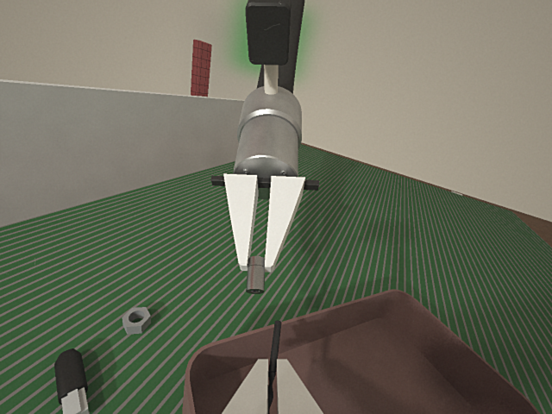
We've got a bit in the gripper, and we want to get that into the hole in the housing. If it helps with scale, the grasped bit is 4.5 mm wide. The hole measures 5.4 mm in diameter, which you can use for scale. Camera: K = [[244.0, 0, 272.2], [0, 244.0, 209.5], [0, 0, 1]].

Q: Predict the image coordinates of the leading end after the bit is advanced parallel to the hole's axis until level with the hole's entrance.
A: (278, 292)
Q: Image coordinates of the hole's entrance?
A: (255, 291)
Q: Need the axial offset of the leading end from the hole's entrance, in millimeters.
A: 18.7 mm
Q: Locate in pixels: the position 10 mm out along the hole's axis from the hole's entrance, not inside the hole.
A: (254, 306)
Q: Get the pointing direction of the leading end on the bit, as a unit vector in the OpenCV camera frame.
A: [0.14, -0.74, 0.65]
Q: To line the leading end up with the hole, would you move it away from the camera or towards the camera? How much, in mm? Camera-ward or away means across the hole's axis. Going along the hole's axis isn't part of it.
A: Can't tell exactly from this view: probably between 4.0 mm towards and 6.0 mm away. A closer look or another angle would help.
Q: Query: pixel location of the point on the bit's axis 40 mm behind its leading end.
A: (269, 397)
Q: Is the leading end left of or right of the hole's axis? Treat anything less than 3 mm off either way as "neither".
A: right
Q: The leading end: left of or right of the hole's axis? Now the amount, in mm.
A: right, 16.0 mm
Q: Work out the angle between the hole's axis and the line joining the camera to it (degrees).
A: 74°
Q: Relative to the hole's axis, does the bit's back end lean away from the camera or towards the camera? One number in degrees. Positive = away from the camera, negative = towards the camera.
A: -6
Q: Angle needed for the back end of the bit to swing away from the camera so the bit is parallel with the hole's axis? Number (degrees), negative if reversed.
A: 6
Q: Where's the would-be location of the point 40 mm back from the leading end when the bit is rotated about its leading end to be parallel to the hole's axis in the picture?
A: (278, 398)
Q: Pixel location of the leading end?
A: (278, 321)
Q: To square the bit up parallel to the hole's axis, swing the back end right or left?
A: right
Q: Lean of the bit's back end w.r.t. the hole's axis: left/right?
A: left
